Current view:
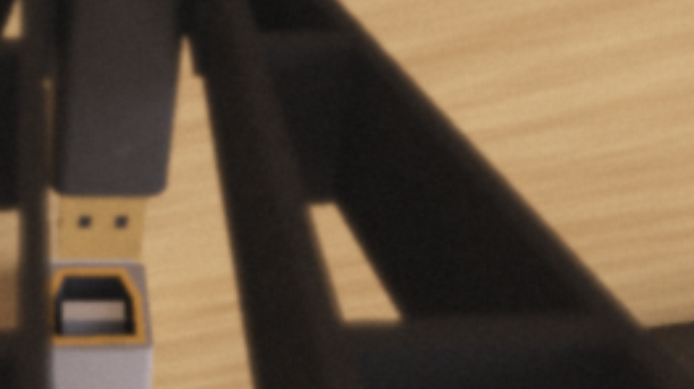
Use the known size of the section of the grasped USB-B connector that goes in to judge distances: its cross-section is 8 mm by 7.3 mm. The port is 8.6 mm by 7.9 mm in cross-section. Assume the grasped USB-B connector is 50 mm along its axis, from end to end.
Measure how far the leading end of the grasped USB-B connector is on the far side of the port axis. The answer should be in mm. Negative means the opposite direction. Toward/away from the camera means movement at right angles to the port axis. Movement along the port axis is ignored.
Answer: -0.7
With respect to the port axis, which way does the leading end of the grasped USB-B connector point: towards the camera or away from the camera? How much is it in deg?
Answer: Away, 4°
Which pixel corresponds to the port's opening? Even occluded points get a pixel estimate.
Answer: (93, 305)
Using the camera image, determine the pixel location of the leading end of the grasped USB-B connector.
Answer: (98, 230)
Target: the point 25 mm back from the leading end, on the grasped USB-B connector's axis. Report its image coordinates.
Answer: (112, 45)
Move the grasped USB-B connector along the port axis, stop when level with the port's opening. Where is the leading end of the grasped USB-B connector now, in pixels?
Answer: (95, 310)
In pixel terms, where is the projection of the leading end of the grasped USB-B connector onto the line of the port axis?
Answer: (96, 225)
